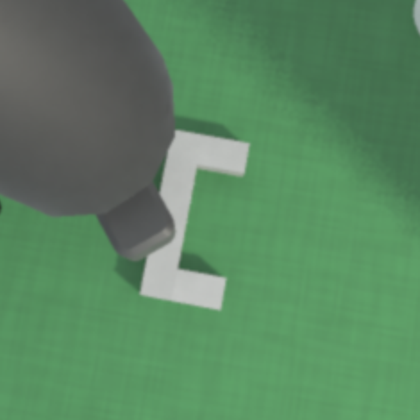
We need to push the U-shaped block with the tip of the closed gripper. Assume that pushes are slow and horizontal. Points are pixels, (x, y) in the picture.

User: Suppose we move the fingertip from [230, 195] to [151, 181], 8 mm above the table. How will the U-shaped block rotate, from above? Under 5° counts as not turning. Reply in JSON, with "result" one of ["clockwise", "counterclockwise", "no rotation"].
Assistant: {"result": "counterclockwise"}
